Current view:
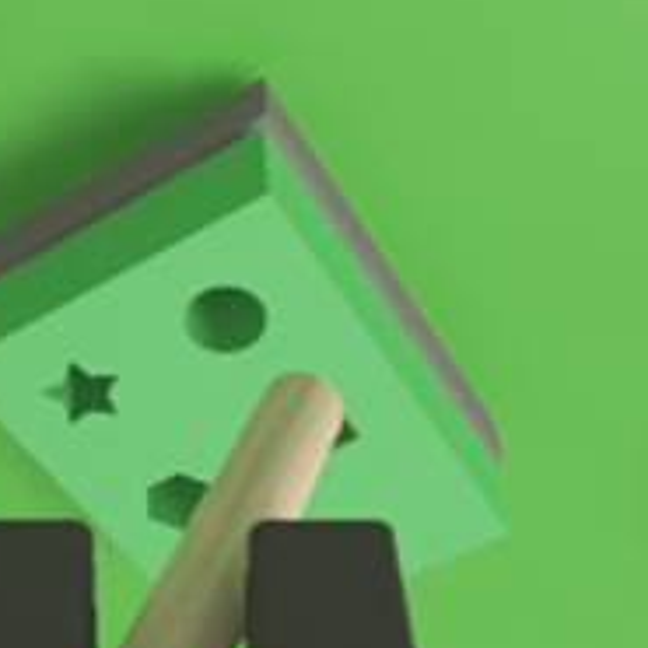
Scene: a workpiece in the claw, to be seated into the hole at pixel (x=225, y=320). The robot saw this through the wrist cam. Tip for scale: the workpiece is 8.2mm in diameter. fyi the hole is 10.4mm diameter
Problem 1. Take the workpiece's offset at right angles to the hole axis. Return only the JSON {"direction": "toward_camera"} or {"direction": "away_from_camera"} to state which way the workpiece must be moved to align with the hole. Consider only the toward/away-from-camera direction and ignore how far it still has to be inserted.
{"direction": "away_from_camera"}

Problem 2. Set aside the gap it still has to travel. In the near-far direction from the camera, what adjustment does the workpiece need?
Move it farther from the camera.

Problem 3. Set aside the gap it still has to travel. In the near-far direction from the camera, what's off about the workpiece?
It's too near the camera.

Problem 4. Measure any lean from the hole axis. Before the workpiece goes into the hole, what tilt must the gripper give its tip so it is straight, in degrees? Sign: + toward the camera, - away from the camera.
+14°

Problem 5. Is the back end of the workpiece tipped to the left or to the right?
left

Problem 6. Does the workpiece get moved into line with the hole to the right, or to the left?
left

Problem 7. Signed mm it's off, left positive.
-7.5 mm

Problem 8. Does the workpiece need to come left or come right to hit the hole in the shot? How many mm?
Left, 7.5 mm
